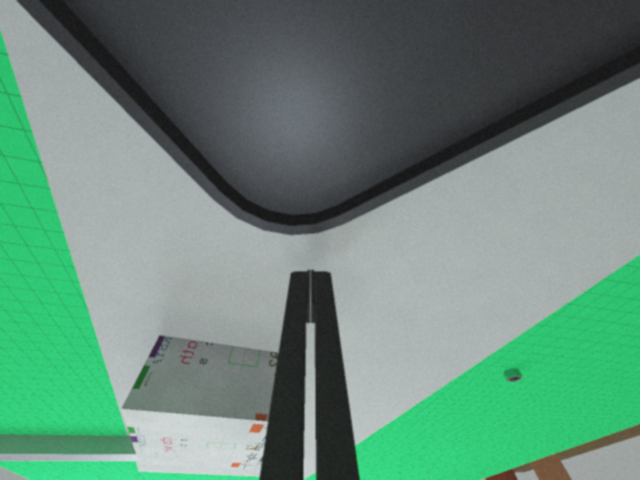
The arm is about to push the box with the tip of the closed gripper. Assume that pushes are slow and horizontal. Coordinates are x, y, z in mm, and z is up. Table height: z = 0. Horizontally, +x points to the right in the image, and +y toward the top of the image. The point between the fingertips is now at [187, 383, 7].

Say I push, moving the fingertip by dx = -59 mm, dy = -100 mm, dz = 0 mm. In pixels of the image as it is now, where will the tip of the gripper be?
[225, 383]

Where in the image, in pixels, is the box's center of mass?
[212, 411]

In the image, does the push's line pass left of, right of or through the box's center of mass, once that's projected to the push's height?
Through it

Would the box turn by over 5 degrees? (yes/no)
no

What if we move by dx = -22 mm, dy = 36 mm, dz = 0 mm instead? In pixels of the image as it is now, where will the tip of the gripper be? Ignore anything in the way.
[245, 208]

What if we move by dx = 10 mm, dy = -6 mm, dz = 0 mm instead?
[334, 287]

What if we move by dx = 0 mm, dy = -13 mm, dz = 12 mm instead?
[311, 321]
